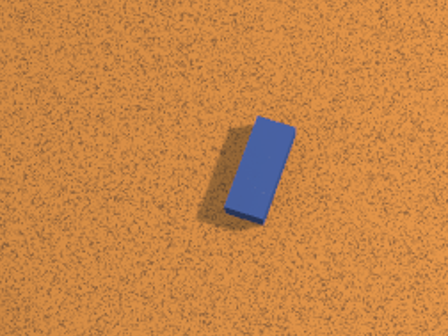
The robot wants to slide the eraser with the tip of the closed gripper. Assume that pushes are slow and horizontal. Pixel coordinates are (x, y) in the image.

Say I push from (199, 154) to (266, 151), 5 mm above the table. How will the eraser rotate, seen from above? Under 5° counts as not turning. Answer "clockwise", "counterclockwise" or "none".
clockwise
